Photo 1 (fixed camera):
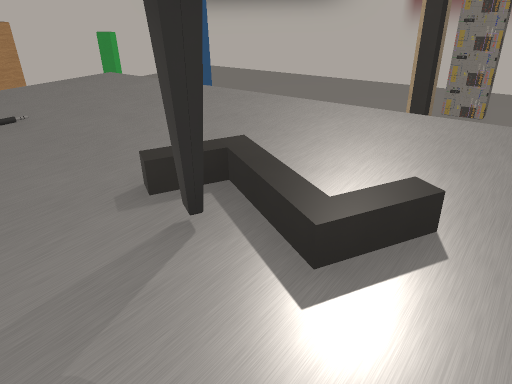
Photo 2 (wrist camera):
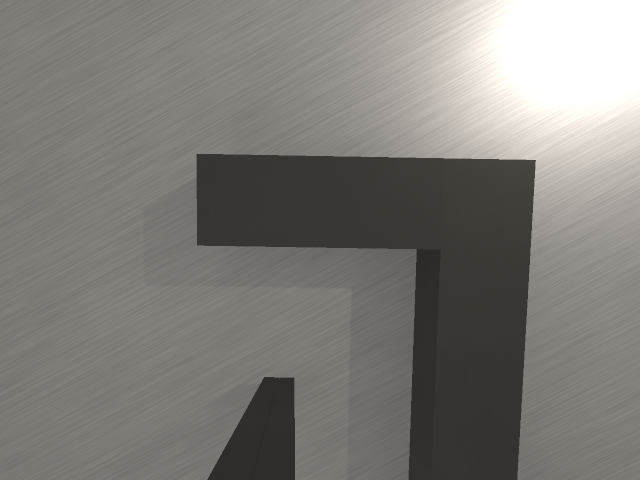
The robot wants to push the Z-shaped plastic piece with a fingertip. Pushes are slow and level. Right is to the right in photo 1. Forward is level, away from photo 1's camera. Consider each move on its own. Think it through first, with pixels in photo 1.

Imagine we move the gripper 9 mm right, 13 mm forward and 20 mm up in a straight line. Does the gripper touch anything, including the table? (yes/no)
Path of the gripper's tip: [193, 209] to [208, 170]
Height above the table: 7 mm to 28 mm
Nothing is in the way.
Answer: no

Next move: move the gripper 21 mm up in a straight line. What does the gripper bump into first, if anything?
Path of the gripper's tip: [193, 209] to [189, 178]
Height above the table: 7 mm to 28 mm
Nothing is in the way.
Answer: Nothing

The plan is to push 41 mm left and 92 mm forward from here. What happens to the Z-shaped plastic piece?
Center of mass: [271, 186]
Path: [193, 209] to [159, 156]
Looking along the push, its line passes 52 mm left of the center of mass.
Pushing on the left turns it clockwise.
Answer: It slides, and turns clockwise by about 15° (seen from above).
